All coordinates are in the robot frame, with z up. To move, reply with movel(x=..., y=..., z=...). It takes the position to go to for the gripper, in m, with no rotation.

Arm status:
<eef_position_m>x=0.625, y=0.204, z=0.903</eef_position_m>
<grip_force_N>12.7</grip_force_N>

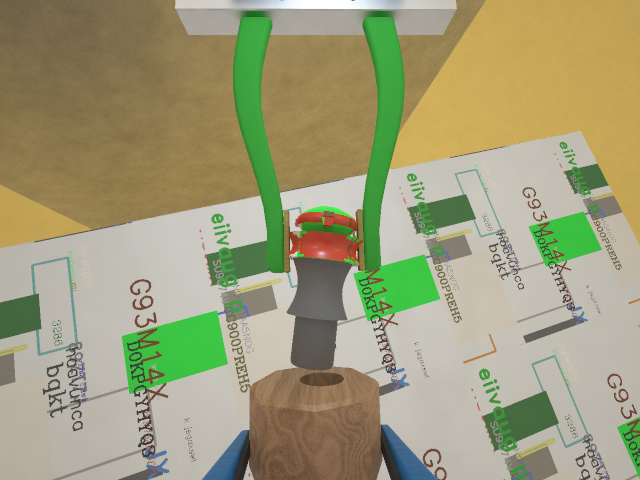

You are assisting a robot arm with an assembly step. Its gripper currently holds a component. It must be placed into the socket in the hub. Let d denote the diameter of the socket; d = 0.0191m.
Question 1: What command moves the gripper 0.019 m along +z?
movel(x=0.625, y=0.204, z=0.922)
